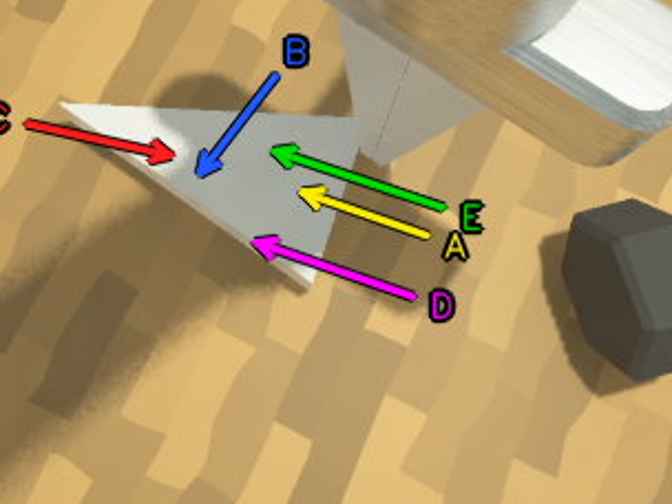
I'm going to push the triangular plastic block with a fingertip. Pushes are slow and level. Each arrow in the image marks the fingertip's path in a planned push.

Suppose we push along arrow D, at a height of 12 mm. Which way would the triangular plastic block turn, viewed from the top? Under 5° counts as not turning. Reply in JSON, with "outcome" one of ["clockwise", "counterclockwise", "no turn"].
{"outcome": "clockwise"}
